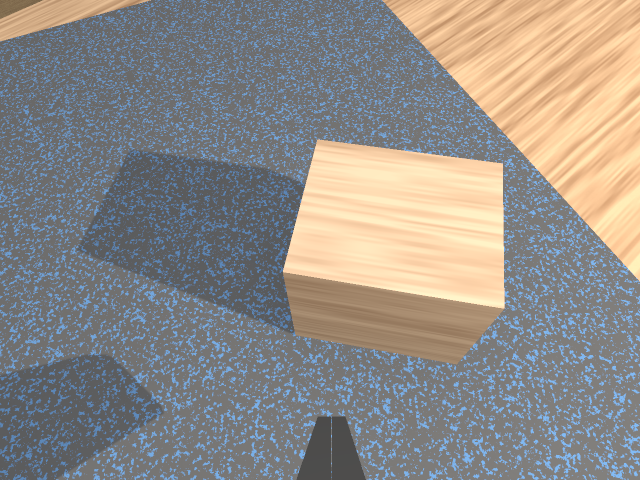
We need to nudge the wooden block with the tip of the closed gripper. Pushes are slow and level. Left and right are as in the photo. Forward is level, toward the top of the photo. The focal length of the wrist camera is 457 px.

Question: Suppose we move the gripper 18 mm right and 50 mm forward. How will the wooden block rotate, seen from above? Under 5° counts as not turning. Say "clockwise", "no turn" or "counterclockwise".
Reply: no turn

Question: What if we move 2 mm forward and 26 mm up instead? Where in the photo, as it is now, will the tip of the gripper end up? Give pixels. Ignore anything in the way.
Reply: [331, 412]

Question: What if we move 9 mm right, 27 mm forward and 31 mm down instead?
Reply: [357, 366]
